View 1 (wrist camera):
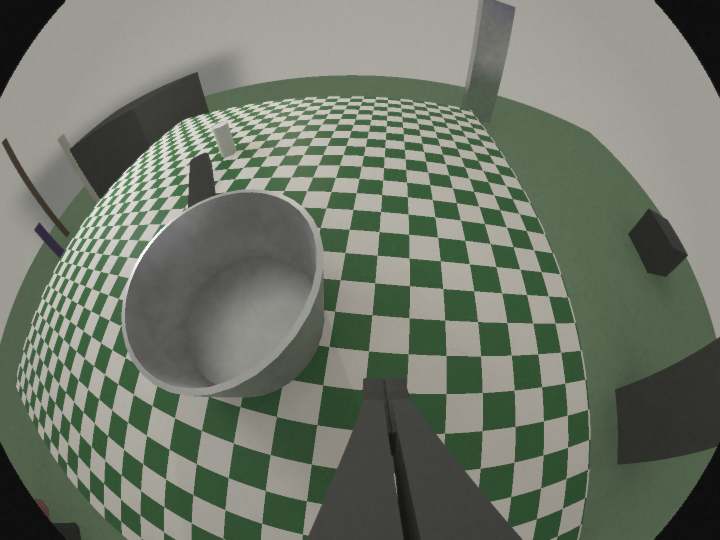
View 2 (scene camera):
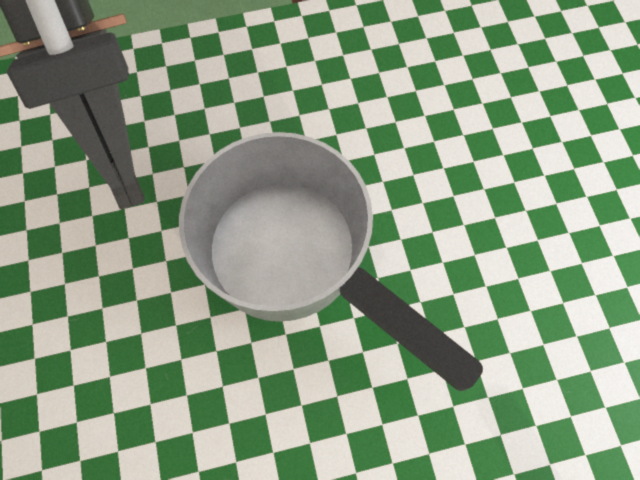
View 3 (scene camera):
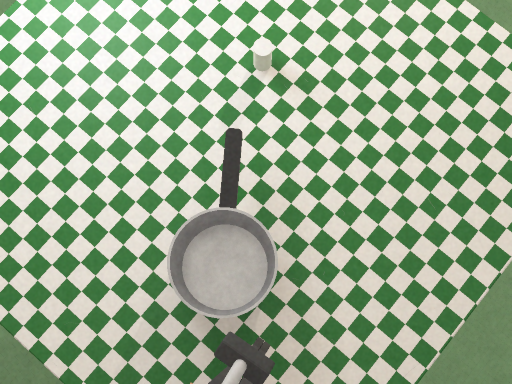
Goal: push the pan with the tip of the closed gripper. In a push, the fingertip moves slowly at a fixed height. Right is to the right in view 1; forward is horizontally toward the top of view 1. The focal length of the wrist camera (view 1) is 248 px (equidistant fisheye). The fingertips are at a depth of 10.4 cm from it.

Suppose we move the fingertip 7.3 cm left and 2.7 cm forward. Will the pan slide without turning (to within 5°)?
No

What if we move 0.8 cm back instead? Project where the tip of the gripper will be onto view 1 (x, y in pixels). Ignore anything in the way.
(383, 406)

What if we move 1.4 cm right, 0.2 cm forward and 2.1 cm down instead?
(405, 389)
